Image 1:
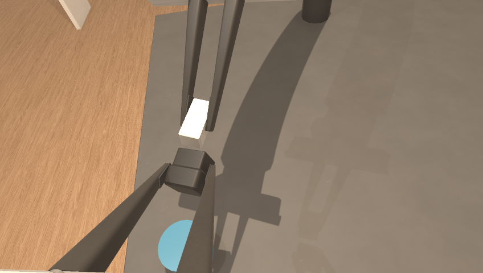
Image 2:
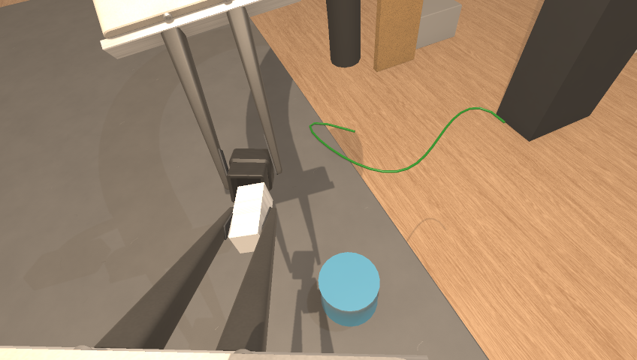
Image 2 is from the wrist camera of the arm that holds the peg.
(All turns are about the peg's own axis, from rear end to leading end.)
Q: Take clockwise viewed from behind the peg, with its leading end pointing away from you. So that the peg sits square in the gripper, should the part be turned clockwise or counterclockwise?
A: clockwise
